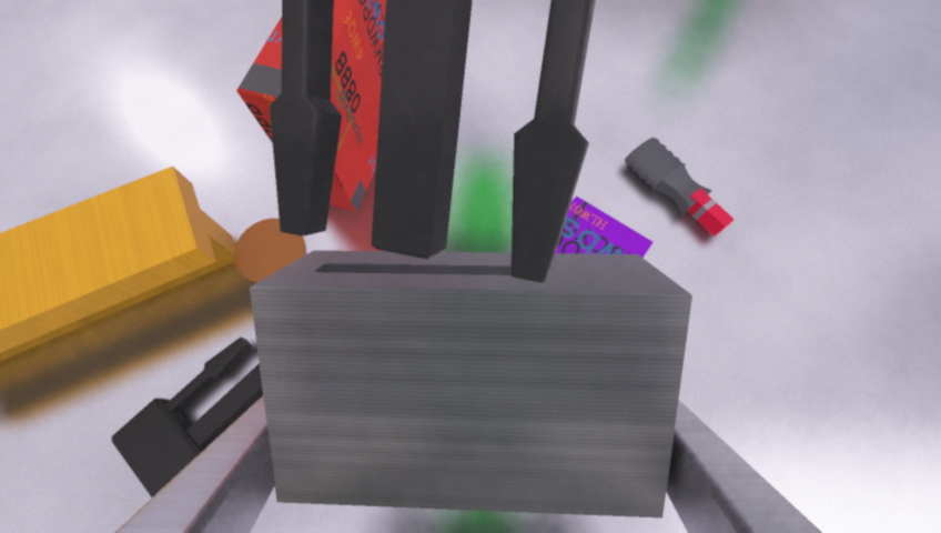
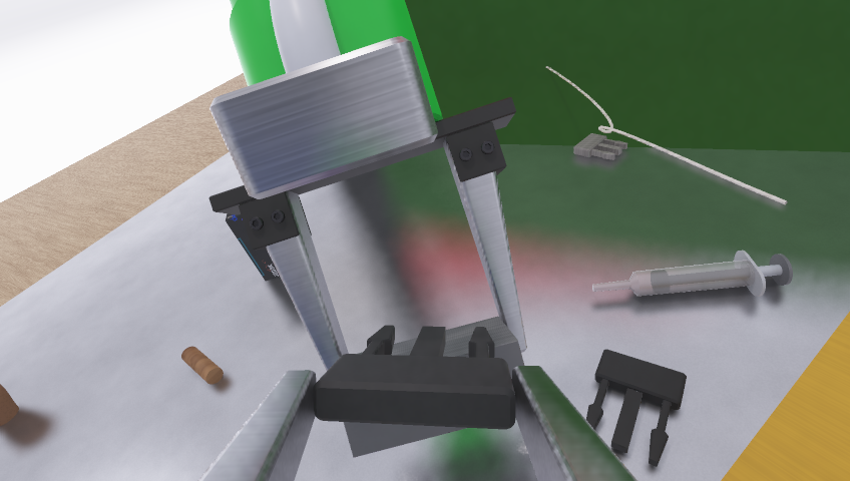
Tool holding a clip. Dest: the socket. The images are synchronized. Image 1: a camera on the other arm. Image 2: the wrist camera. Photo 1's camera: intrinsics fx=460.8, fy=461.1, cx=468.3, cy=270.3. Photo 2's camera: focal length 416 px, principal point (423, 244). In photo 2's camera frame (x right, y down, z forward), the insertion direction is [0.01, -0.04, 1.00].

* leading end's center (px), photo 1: (409, 251)
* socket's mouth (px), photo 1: (426, 269)
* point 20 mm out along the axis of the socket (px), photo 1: (423, 134)
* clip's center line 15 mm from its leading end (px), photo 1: (421, 103)
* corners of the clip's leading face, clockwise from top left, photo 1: (277, 231), (304, 225), (550, 272), (543, 283)
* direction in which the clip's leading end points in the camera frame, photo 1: [-0.12, 0.96, 0.26]
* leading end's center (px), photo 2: (434, 334)
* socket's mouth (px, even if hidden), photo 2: (455, 390)
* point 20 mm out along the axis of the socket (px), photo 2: (460, 420)
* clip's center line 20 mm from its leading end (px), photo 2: (426, 357)
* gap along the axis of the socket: 7.5 mm
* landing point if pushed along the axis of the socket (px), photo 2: (433, 327)
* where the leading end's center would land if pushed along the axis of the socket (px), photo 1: (411, 316)
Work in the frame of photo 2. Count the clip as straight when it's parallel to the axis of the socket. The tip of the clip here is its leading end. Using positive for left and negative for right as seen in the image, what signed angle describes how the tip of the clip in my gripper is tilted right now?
-6°
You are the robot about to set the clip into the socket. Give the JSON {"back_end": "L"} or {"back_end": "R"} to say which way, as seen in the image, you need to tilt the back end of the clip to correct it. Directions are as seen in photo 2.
{"back_end": "R"}
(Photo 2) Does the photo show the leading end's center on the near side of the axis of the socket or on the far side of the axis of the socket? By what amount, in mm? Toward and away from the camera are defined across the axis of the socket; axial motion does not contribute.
20.3 mm to the near side
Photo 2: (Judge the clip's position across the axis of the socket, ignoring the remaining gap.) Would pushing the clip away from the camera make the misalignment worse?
No
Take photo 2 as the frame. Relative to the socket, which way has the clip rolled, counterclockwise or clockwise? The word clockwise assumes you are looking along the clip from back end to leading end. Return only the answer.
clockwise
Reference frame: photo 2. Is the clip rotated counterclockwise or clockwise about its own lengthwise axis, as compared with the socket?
clockwise
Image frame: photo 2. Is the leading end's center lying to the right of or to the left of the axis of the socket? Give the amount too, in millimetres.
3.9 mm left
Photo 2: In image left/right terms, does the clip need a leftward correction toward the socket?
No
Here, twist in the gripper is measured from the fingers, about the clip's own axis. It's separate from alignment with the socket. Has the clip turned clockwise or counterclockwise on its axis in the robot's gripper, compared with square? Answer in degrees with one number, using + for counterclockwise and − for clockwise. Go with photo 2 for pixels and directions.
0
